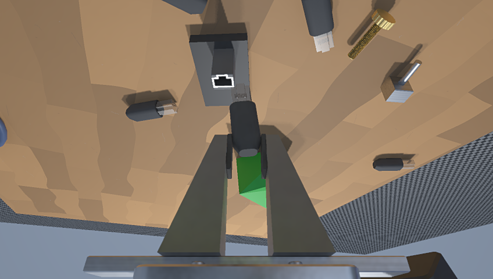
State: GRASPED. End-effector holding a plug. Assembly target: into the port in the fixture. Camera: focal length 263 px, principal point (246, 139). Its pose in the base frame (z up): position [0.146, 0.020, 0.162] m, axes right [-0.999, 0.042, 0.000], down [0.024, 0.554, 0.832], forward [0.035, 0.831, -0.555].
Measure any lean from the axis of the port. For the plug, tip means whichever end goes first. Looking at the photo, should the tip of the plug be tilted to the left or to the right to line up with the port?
To the right.

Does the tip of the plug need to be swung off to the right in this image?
Yes.

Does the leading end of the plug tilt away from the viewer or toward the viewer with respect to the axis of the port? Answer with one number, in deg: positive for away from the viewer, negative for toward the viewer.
-1

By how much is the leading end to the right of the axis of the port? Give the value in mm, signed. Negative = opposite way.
11.2

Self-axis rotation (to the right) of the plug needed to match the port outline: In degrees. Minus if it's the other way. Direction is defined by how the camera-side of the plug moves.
-2

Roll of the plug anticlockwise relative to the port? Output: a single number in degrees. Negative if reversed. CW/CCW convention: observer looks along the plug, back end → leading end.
-2

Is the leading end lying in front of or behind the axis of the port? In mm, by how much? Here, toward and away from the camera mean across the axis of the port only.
In front, 4.3 mm

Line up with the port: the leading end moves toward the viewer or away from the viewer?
Away

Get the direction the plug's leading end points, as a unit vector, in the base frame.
[0.10, -0.02, -0.99]

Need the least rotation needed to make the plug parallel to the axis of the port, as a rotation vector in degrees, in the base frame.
[1, 6, 0]

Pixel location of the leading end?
(240, 89)

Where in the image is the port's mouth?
(223, 82)

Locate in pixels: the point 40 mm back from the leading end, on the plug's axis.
(247, 143)

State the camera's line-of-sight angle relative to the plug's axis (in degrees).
47°

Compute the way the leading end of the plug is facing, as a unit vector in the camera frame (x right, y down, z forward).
[-0.11, -0.84, 0.54]

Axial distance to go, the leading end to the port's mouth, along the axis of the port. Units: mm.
9.7 mm

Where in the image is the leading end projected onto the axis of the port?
(222, 93)
